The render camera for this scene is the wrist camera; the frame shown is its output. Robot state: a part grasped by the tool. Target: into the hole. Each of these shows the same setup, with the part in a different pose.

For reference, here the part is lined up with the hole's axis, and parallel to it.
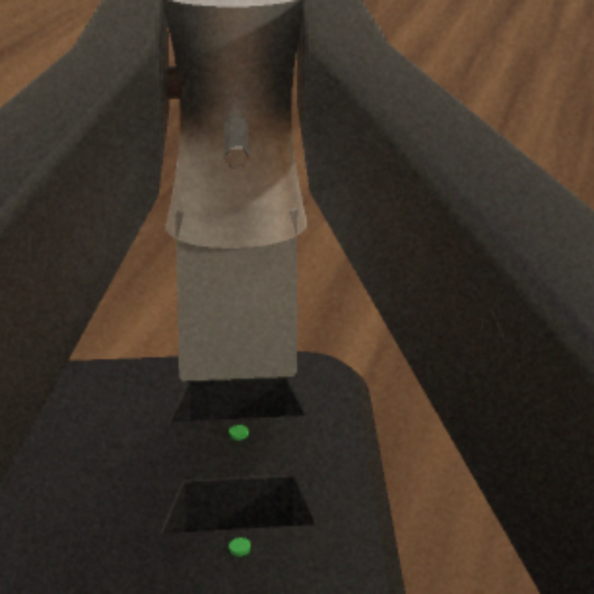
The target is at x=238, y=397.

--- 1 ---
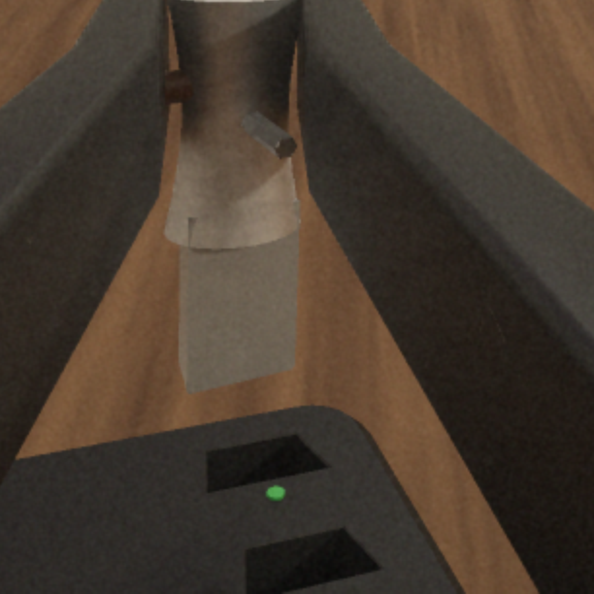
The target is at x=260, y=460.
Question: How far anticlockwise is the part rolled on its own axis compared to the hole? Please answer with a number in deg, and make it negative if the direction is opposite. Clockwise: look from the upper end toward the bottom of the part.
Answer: 9

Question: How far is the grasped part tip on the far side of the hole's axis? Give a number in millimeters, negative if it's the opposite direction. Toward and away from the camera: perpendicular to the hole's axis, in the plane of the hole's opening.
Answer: -6.1

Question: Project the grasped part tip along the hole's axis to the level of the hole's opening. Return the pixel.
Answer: x=232, y=494

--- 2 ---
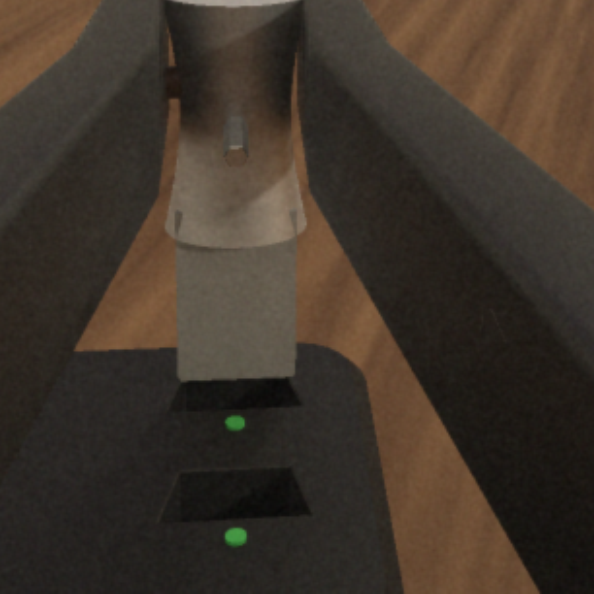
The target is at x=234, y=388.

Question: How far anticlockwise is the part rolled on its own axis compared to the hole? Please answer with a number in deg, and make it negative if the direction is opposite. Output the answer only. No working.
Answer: 0

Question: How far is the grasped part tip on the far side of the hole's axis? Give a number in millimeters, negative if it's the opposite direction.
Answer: 0.4

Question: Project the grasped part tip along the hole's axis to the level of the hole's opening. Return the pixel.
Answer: x=237, y=386

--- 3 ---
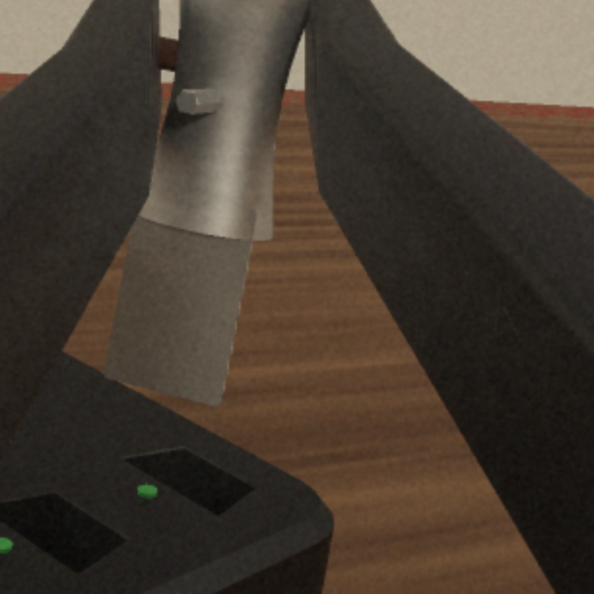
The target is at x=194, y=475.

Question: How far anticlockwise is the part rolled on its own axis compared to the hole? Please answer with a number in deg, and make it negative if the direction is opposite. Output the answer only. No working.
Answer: 25

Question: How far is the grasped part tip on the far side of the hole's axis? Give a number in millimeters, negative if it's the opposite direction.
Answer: -4.0

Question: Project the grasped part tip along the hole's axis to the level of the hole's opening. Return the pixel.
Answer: x=154, y=489

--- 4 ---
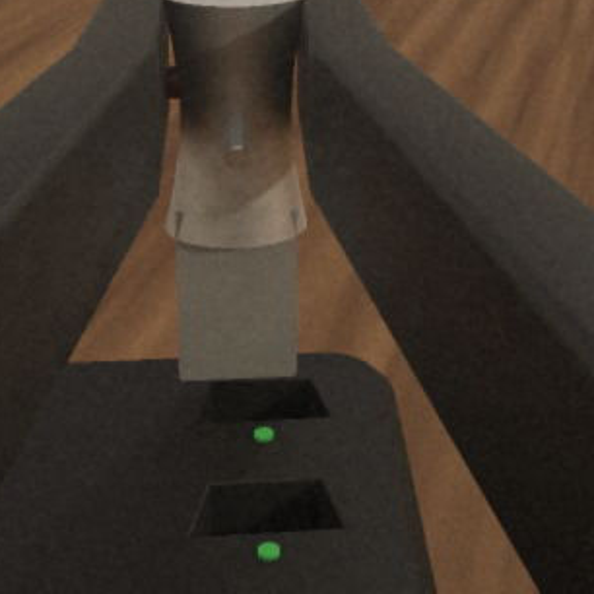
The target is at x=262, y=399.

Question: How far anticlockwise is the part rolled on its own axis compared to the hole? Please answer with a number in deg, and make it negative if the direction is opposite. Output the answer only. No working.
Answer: 0

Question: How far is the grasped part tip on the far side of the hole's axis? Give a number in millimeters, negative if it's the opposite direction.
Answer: 2.5

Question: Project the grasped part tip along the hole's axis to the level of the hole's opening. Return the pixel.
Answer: x=238, y=387

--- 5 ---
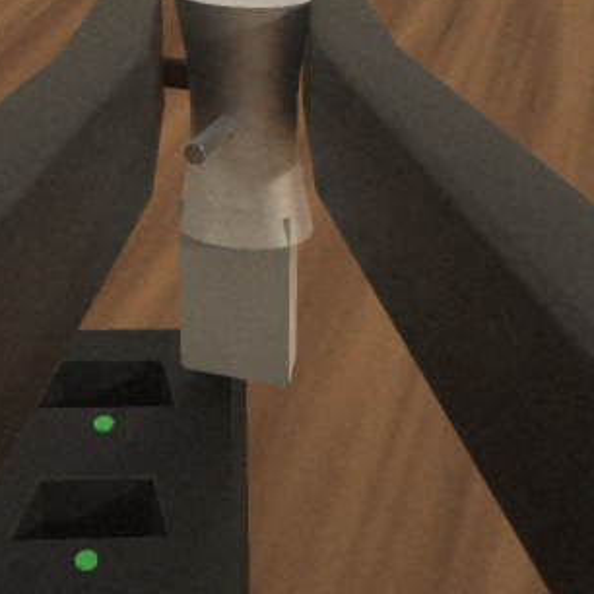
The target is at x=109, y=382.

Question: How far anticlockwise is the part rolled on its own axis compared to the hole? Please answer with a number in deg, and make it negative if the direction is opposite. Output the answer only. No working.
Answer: -23

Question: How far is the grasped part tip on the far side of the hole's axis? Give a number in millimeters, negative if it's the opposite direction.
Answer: 0.2

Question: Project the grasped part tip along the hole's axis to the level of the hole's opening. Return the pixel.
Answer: x=244, y=377

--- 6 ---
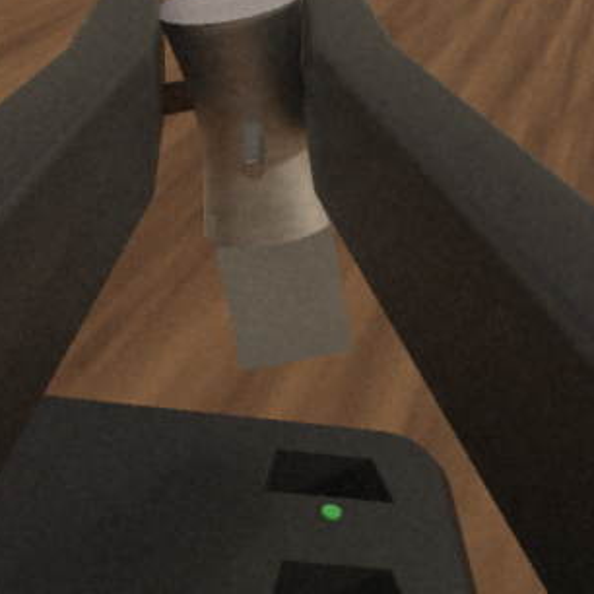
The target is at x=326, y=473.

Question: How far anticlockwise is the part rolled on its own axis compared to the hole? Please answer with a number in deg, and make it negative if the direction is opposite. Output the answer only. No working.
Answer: 0

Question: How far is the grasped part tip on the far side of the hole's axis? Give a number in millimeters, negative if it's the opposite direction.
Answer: 7.2

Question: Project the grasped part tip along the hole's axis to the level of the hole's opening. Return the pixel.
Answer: x=280, y=424

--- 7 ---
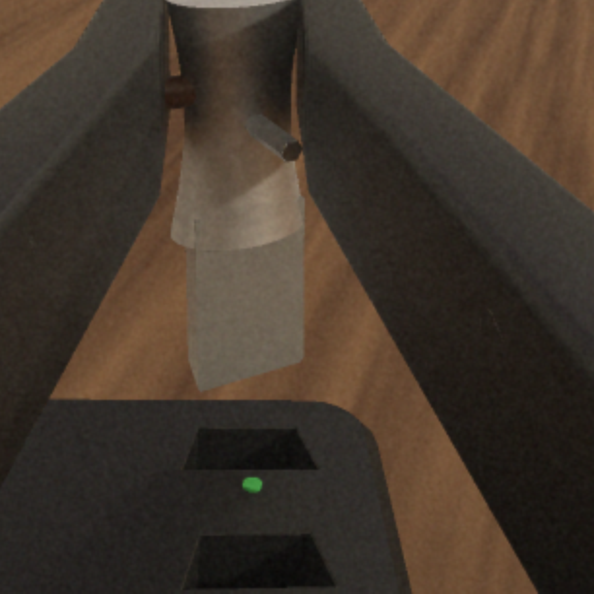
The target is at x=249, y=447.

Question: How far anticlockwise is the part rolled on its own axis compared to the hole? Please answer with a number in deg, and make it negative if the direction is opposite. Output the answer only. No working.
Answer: 23

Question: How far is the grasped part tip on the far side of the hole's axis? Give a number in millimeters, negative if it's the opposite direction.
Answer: 2.8

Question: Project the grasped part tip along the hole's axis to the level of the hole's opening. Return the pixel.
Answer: x=234, y=431
